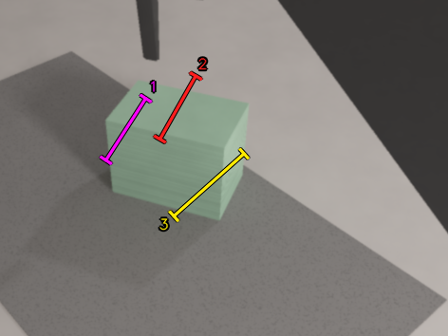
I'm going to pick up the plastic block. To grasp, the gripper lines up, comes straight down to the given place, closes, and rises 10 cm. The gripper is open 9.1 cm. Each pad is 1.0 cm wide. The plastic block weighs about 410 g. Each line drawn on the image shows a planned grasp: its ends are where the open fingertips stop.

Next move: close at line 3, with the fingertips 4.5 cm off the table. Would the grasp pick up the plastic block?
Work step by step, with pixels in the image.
Open fingertips: (173, 216) and (244, 153)
Way in: clear.
The fingers overlap it by 3.0 cm from their tips.
They meet a corner or a slope.
That's too steep for friction to hold.
Answer: No.
